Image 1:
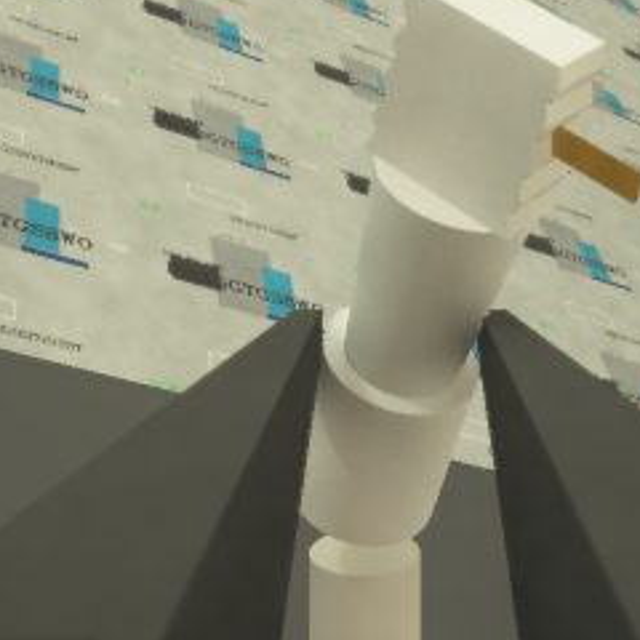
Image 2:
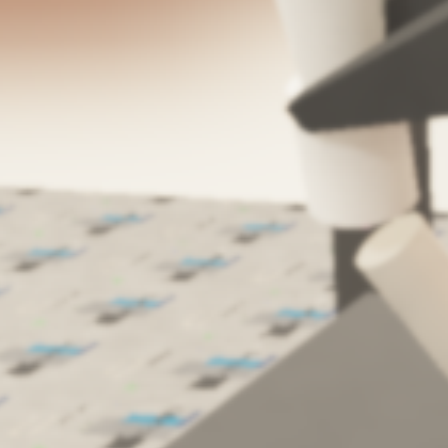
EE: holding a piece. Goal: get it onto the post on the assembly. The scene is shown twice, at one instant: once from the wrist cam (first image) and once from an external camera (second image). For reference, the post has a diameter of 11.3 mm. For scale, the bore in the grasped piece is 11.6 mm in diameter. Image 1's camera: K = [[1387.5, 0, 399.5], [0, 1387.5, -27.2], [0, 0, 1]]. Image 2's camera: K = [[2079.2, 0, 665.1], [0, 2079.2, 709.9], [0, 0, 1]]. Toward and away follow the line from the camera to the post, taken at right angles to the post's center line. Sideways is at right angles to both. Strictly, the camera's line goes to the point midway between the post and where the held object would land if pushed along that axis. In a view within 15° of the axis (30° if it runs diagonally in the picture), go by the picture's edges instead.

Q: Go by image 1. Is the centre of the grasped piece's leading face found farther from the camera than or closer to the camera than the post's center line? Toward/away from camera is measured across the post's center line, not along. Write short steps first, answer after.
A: Image 1: leading end at (359, 486), post at (364, 551)
Image 2: leading end at (363, 202), post at (389, 240)
Let g be the gap along the axis, d the offset away from image 1's camera, and s the offset to the right in image 1
s ≈ -0.5 mm
In image 1 it looks 6.1 mm out along the axis: 0.92 g + 0.4 d = 6.1
In image 2 it looks 0.4 mm across the axis (right is positive): -0.67 d + 0.74 s = 0.4
Solving: g = 7.1 mm, d = -1.1 mm
So: Closer

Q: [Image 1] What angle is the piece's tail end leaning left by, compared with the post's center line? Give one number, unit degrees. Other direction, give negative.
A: -13

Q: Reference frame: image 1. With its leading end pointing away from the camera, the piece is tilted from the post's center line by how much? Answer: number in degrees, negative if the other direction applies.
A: 25

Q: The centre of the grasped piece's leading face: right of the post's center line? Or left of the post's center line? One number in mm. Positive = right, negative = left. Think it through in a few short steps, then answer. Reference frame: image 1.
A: Leading end at (359, 486), post at (364, 551)
Gap along the axis ≈ 7.1 mm
Pushed straight on, it lands at (359, 556)
Its miss has a component of 5.0 px left
Scale that way ≈ 9.81 px/mm
Offset = 5.0 / 9.81 = 0.5 mm
So: -0.5
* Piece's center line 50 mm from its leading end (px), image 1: (492, 70)
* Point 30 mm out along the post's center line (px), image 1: (365, 259)
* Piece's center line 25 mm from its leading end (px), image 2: (335, 30)
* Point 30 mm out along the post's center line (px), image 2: (256, 71)
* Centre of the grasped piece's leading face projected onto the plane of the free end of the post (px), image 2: (393, 241)
